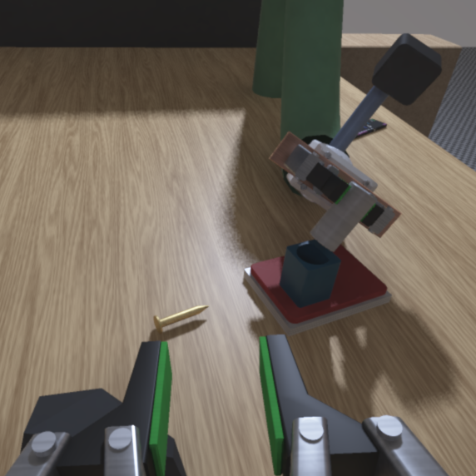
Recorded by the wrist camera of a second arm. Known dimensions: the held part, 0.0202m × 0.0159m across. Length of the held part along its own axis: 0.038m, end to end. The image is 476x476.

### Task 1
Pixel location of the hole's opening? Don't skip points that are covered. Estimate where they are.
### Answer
[313, 253]
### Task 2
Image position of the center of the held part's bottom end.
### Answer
[323, 242]
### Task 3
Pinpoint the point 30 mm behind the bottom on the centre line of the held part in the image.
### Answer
[356, 202]
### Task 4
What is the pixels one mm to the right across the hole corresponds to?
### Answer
1.7
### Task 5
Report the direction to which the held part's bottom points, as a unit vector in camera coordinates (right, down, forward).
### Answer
[-0.56, 0.77, 0.30]
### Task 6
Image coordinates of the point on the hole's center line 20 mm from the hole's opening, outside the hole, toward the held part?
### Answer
[320, 226]
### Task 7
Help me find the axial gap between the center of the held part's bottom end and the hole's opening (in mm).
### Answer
7.0 mm
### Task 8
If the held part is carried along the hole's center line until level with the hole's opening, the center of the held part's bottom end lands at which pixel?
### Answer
[320, 251]
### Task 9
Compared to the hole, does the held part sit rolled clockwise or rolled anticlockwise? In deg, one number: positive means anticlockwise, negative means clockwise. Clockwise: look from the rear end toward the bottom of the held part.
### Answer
-35
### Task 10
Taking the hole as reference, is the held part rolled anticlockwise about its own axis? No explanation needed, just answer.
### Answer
No
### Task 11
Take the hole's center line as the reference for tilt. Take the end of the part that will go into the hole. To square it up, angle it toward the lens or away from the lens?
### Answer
Away from the lens
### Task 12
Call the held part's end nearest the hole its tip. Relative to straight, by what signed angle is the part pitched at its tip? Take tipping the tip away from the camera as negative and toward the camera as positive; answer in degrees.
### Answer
+26°
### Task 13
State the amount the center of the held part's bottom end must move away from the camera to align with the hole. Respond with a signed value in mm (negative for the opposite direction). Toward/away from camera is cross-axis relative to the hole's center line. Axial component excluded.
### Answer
-3.9
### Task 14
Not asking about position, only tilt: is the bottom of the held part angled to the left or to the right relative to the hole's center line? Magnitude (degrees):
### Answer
Left, 24°
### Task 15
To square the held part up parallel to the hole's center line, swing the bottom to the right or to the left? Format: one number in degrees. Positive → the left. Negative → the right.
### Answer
-24
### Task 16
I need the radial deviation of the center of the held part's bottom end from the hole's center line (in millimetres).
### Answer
5.5 mm
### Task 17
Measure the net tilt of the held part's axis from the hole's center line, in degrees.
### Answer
35°
